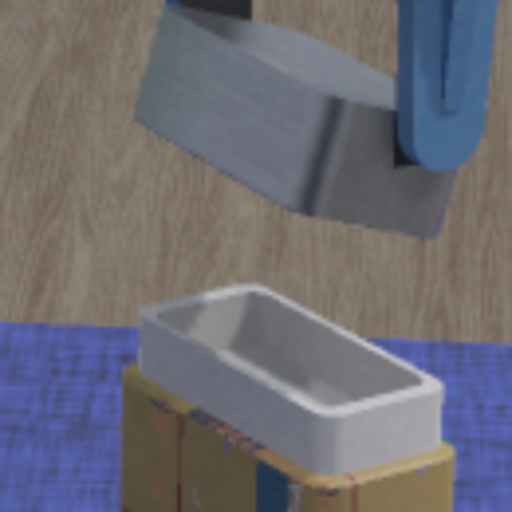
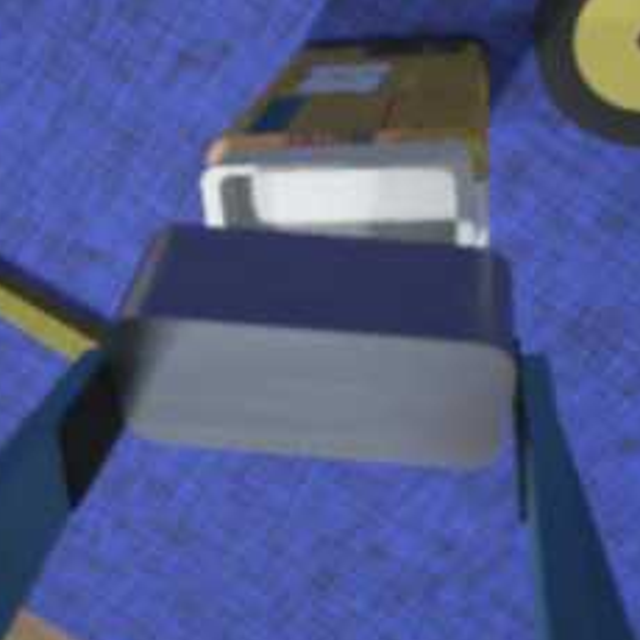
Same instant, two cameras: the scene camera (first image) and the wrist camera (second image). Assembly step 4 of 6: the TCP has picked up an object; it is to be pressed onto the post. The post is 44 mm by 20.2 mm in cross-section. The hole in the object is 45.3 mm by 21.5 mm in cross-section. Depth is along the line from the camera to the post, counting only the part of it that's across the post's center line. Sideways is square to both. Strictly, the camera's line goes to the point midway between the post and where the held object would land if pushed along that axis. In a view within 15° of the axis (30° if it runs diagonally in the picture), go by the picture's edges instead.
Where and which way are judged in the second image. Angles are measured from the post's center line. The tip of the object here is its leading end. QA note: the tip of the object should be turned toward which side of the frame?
Right

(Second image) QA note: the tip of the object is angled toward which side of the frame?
Left

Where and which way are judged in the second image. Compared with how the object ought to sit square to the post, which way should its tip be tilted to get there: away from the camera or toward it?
Away from the camera

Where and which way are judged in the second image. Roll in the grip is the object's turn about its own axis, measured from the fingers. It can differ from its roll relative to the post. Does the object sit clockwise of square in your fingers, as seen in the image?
Yes

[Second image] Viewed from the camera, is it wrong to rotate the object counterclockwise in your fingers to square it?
No

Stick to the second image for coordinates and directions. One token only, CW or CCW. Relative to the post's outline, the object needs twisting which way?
CCW

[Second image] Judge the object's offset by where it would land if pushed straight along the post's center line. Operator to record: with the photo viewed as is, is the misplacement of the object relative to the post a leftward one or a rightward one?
Rightward
